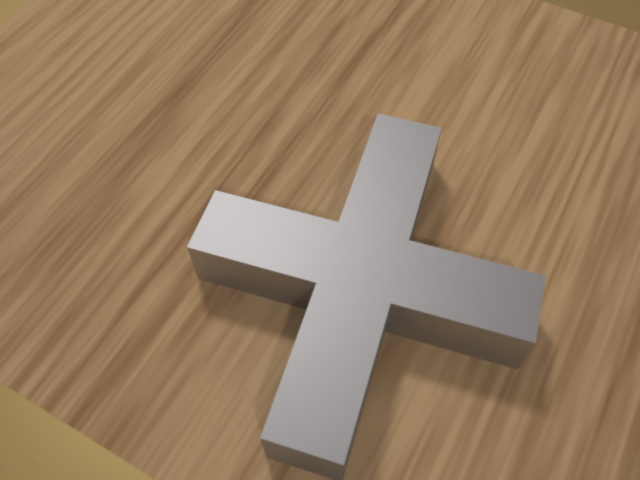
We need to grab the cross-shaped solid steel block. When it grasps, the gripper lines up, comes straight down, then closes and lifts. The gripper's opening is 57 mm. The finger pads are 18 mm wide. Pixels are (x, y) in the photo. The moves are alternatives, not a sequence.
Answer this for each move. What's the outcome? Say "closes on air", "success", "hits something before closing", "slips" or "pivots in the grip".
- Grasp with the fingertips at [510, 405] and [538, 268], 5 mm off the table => pivots in the grip
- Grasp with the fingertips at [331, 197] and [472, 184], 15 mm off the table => pivots in the grip
